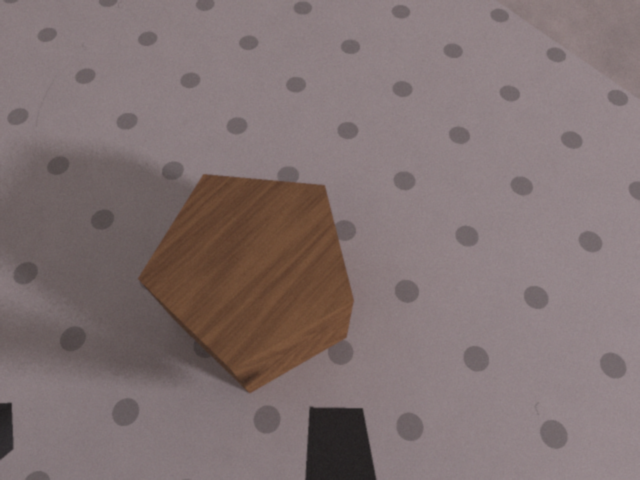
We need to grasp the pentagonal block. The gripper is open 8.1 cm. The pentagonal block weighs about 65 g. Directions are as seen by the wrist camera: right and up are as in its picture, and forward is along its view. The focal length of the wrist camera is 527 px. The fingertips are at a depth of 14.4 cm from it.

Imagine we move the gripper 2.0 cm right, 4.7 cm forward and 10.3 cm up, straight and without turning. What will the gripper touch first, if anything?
The pentagonal block

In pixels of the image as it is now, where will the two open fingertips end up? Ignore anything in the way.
[142, 97] and [365, 100]

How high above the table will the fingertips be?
3.2 cm
